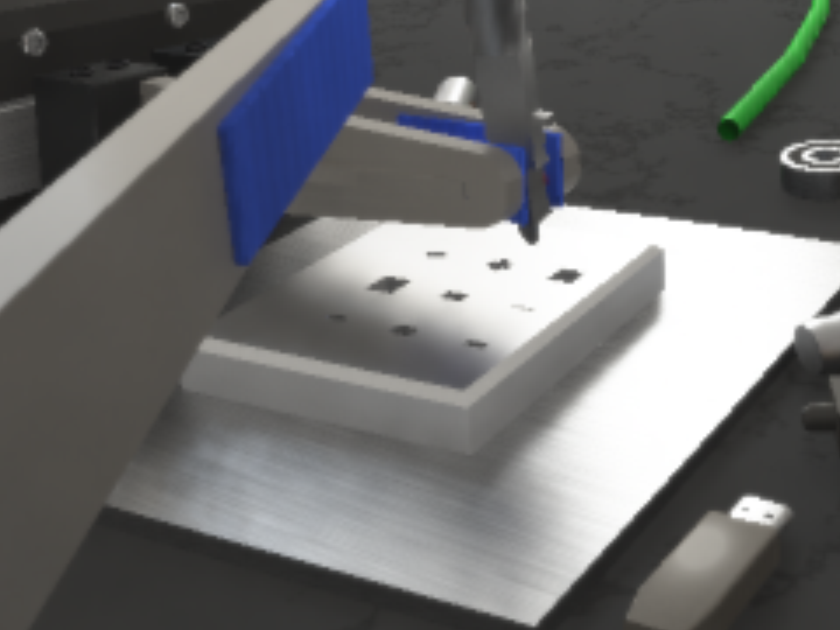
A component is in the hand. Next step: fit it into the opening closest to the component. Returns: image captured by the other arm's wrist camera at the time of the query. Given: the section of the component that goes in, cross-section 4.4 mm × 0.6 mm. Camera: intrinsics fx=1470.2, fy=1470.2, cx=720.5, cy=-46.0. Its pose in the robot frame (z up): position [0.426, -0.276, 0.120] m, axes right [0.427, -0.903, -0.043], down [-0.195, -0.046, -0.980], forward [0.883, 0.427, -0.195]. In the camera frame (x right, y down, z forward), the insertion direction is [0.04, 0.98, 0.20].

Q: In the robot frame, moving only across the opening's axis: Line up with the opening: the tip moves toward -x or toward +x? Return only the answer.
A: -x
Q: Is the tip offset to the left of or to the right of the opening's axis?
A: Right
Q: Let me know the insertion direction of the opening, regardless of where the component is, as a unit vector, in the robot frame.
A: [0.00, 0.00, -1.00]
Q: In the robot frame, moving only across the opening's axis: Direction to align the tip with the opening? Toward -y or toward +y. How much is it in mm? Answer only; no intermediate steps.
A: 0 mm
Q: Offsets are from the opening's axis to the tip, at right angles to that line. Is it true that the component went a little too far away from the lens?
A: Yes
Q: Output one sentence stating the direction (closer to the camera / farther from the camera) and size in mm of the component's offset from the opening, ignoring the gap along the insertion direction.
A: The component is 3 mm farther from the camera.
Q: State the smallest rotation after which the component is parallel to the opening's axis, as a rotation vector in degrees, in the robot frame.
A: [-2, 10, 0]
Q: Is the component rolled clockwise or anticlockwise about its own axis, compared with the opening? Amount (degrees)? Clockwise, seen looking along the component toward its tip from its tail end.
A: Unclear from this view: somewhere between 12 deg clockwise and 51 deg anticlockwise. I'd look again from closer, or from another side.
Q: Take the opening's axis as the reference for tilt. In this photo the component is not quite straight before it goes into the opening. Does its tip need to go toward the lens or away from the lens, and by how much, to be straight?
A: Toward the lens, 9°
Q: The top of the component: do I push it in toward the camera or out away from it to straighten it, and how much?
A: Out away from the camera, 9 degrees
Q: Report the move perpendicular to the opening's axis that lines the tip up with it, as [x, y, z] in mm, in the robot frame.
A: [-4.0, 0.0, 0.0]
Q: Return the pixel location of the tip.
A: [532, 244]
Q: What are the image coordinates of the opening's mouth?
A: [523, 308]
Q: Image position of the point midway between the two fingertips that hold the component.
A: [544, 178]
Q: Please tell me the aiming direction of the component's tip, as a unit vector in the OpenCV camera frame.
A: [0.09, 0.93, 0.36]
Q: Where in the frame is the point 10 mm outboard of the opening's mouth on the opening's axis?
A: [519, 253]
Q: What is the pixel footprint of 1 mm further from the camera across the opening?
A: 2.5
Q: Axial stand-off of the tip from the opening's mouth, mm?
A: 10 mm
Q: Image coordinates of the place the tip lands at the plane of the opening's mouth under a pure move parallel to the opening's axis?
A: [536, 298]
